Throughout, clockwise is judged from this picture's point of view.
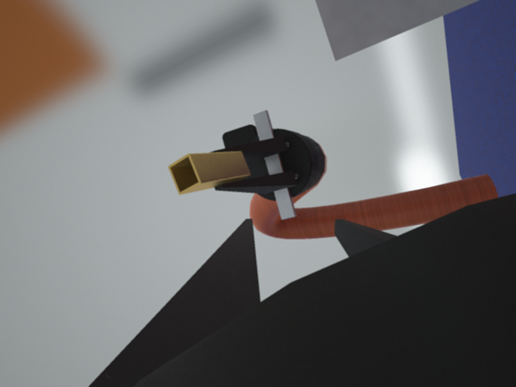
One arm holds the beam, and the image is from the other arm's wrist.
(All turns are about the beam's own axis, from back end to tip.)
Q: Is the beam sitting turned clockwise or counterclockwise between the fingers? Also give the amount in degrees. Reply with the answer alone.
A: counterclockwise, 8.0 deg

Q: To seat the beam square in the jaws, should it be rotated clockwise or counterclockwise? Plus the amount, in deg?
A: clockwise, 8.0 deg
